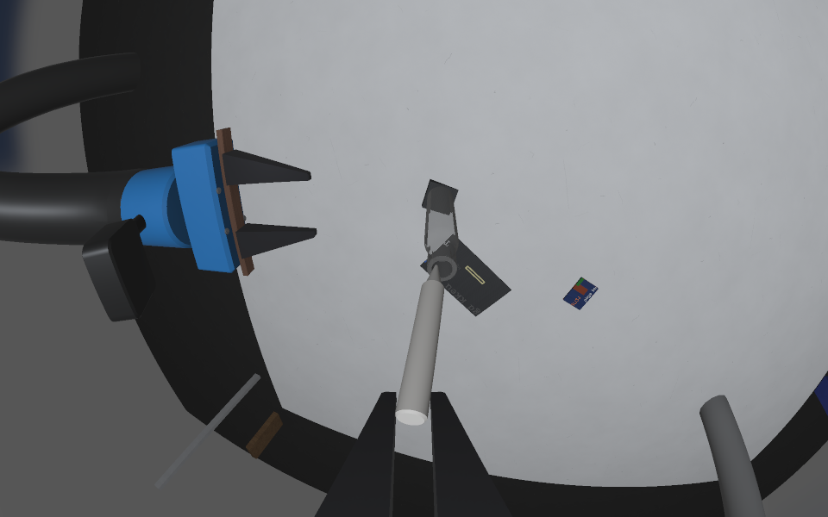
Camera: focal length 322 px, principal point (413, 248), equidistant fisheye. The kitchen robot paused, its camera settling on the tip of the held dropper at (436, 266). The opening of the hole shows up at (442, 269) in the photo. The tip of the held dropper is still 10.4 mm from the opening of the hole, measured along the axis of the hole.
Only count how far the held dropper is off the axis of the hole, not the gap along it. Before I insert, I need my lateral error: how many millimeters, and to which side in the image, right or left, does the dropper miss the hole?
3 mm, left

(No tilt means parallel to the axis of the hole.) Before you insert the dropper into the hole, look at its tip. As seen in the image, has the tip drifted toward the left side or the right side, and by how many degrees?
The right side, 5 degrees

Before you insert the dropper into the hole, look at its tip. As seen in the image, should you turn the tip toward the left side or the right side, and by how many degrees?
The left side, 5 degrees

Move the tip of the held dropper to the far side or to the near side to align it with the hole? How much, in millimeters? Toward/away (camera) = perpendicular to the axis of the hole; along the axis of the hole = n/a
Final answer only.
far side, 9 mm

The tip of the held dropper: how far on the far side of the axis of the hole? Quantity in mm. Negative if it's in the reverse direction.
-9

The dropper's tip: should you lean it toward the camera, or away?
away
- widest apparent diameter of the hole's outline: 21 px
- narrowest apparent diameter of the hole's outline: 17 px
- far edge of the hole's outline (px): (442, 277)
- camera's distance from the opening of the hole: 20.0 cm
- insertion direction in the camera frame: [0.06, -0.49, 0.87]
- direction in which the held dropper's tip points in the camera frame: [0.15, -0.55, 0.82]
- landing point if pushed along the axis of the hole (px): (436, 256)
